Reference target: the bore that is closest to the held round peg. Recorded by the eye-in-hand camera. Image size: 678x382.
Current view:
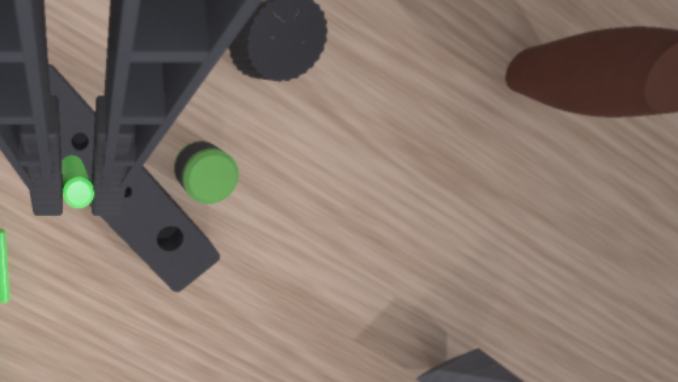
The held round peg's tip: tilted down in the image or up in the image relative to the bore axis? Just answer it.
Down
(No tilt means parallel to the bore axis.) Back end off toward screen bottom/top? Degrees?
Toward screen top, 4°
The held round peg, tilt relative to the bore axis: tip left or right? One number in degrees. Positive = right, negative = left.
-3
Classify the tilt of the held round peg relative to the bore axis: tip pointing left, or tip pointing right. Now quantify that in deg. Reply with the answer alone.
Left, 3°
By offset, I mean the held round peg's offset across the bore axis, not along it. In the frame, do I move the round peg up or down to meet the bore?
down
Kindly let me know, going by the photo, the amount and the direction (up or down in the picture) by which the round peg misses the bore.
Up, 6.7 mm
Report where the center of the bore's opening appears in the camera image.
[79, 141]
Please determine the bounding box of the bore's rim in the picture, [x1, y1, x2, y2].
[71, 132, 88, 150]
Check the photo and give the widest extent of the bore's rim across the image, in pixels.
17 px
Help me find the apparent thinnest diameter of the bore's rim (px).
17 px
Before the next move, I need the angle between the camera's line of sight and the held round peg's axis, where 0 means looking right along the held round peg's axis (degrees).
8°
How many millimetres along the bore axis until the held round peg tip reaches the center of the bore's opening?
Can't tell exactly when looking along the axis: probably 82 to 107 mm. A look from the side would settle it.
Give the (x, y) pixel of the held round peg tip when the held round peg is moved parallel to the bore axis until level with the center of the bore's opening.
[73, 126]
